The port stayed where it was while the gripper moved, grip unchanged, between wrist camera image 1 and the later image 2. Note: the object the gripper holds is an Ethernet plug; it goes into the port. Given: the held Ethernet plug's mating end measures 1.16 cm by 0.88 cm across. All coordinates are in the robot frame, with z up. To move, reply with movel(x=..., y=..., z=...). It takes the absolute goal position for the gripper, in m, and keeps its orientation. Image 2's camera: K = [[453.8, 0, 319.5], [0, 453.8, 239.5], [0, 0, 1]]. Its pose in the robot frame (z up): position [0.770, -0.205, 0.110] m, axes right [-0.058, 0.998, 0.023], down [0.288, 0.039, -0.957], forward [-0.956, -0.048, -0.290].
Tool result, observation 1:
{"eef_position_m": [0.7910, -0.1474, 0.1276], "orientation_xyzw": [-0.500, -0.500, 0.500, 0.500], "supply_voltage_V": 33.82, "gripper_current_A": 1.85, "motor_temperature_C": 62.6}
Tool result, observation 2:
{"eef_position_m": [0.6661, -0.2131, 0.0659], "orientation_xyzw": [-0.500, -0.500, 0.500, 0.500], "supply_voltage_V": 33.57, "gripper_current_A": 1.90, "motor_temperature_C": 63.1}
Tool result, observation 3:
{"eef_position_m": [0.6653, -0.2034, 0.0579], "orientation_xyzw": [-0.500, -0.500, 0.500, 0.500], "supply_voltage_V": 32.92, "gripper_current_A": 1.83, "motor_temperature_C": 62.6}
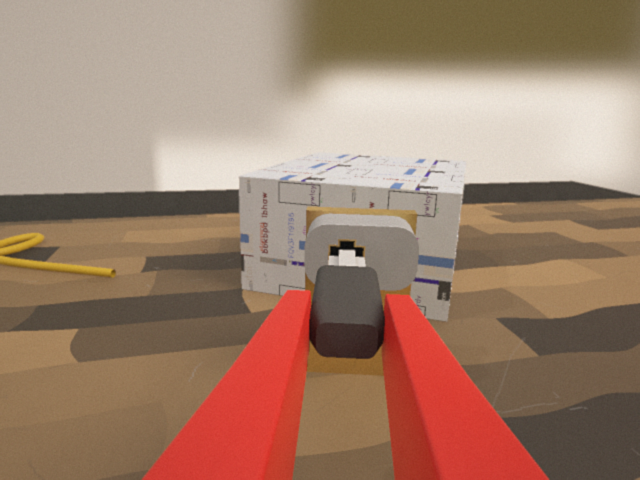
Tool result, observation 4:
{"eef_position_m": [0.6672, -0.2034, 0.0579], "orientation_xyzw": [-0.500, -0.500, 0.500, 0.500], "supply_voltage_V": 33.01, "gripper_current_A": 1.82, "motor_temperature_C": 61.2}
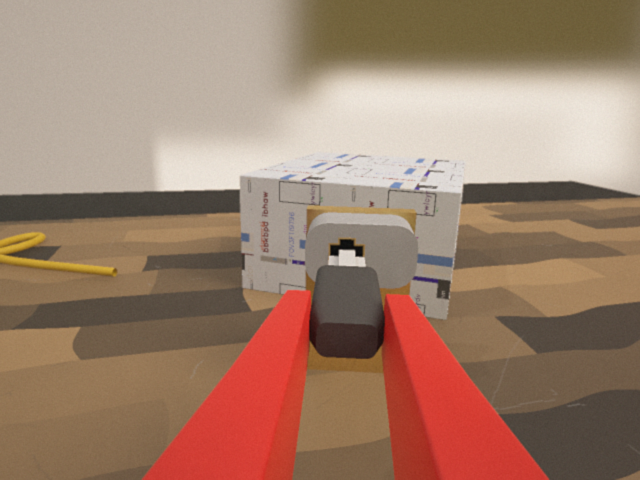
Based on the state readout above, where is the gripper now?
[0.6672, -0.2034, 0.0579]

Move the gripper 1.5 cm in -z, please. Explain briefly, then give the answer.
Now at [0.6672, -0.2034, 0.0579]
Move by [0.0000, 0.0000, -0.0150]
x: 0.6672 + 0.0000 = 0.6672
y: -0.2034 + 0.0000 = -0.2034
z: 0.0579 - 0.0150 = 0.0429
So: movel(x=0.6672, y=-0.2034, z=0.0429)

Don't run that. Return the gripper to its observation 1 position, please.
movel(x=0.7910, y=-0.1474, z=0.1276)
